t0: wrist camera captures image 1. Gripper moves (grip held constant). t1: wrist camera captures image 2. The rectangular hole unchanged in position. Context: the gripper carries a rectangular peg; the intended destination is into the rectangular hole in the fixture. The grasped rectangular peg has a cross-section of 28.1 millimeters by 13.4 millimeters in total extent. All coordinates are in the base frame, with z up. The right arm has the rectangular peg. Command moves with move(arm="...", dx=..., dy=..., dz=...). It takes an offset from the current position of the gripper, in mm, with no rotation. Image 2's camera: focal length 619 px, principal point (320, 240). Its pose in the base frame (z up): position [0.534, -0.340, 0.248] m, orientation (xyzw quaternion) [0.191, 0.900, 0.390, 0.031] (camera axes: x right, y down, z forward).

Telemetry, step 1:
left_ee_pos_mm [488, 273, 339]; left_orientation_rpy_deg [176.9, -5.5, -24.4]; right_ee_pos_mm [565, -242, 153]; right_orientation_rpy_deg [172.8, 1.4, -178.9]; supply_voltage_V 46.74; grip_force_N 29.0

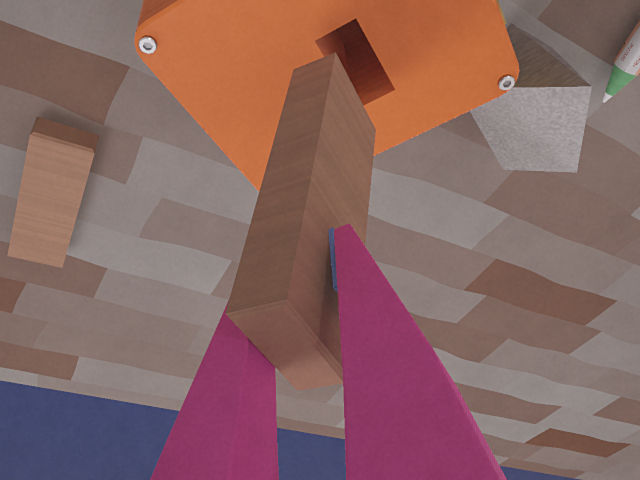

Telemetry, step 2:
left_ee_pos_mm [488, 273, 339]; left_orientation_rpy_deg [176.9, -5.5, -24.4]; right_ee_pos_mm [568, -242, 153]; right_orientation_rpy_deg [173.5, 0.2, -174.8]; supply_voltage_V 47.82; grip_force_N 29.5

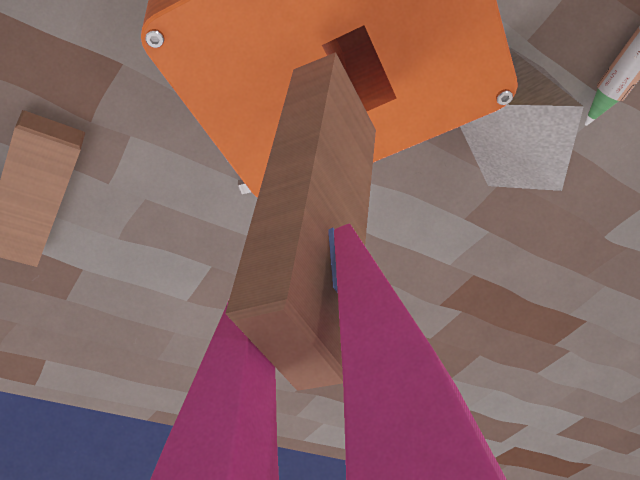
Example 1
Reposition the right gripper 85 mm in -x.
move(arm="right", dx=-85, dy=0, dz=0)
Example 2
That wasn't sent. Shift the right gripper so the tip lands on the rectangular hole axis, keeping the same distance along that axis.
move(arm="right", dx=-8, dy=4, dz=0)
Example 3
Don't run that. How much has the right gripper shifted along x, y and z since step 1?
[3, 0, 0]
